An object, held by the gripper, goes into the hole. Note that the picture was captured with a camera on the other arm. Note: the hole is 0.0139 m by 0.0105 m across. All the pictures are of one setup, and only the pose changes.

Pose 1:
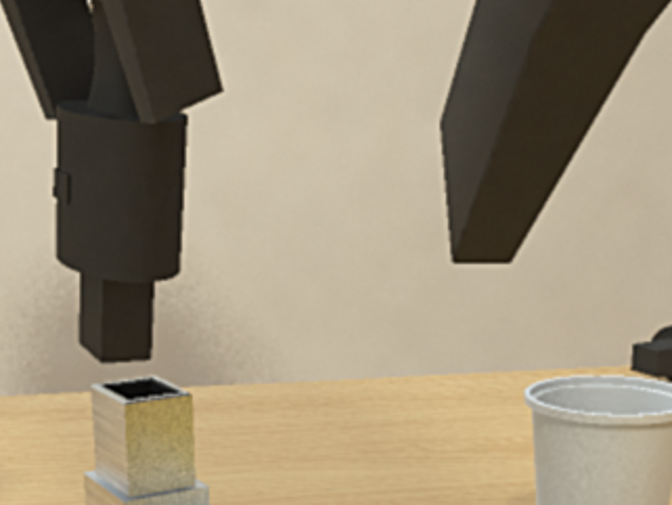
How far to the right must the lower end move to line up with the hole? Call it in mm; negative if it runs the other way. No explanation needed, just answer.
+5
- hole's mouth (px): (140,388)
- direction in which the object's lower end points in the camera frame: [-0.05, 0.92, 0.39]

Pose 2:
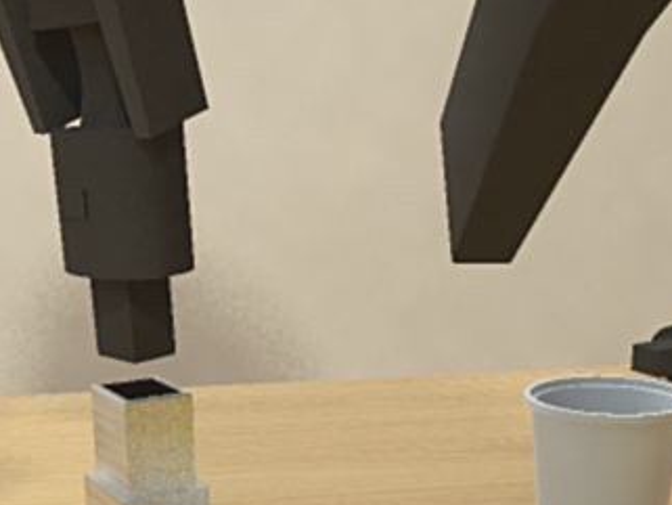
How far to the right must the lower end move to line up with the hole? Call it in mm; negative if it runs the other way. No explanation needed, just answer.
0
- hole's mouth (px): (140,388)
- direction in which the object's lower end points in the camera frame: [0.08, 0.94, 0.33]

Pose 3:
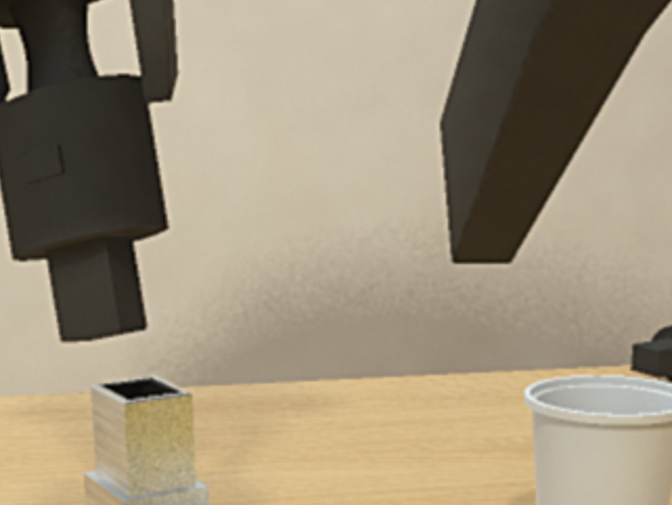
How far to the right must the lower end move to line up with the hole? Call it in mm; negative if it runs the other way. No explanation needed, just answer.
+6
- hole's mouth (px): (140,388)
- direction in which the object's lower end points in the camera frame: [0.16, 0.98, 0.07]

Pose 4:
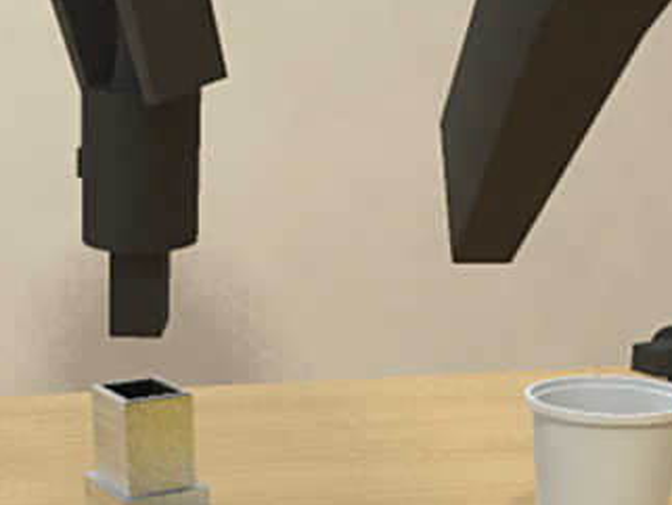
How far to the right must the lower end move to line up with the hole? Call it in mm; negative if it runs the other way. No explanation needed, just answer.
0
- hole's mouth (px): (140,388)
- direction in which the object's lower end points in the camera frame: [-0.02, 0.94, 0.35]

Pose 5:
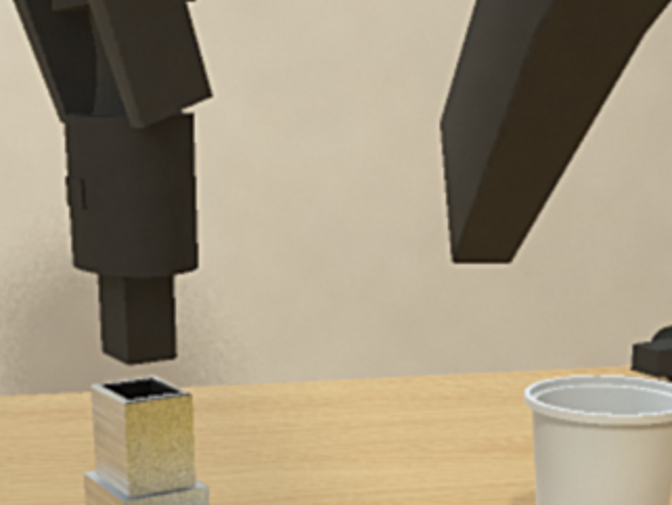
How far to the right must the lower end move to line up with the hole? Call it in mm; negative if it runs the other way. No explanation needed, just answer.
0
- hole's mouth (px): (140,388)
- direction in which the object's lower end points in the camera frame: [0.03, 0.95, 0.32]

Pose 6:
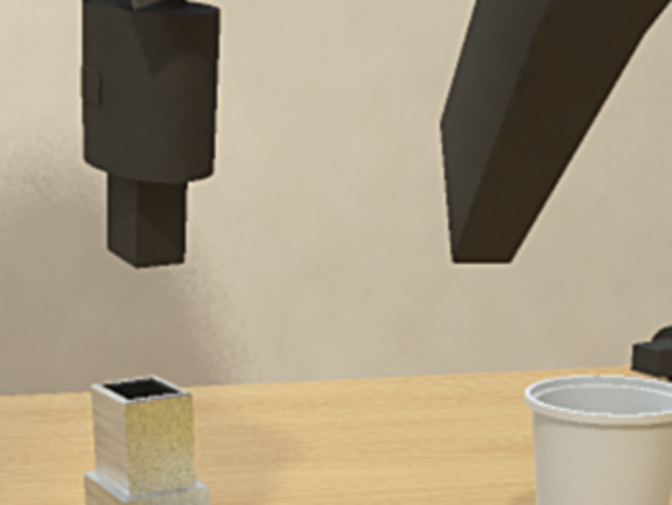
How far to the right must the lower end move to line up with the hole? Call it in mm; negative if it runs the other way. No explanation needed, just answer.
-2
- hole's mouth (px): (140,388)
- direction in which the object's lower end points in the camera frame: [-0.03, 0.90, 0.44]

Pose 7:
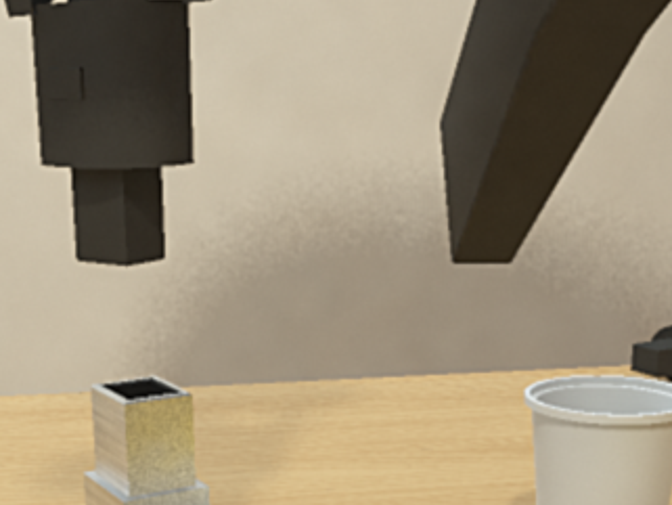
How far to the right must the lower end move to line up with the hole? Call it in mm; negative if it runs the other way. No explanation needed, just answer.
+3
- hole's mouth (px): (140,388)
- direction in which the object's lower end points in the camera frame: [0.03, 0.95, 0.32]

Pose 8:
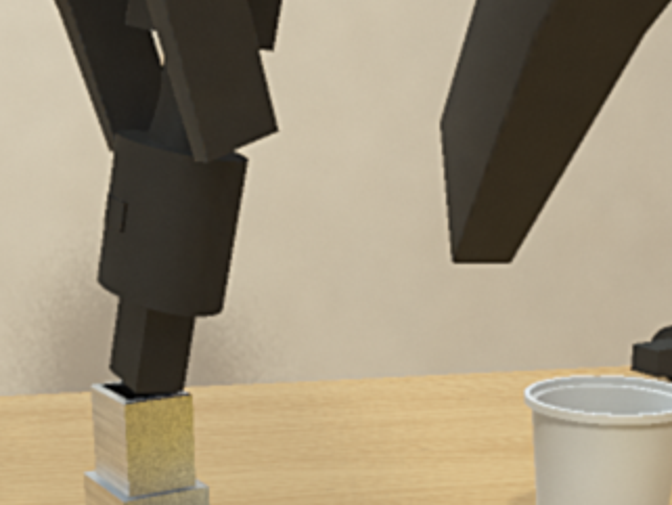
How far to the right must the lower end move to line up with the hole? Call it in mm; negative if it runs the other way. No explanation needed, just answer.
-1
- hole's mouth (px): (140,388)
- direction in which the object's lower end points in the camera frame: [-0.16, 0.92, 0.36]
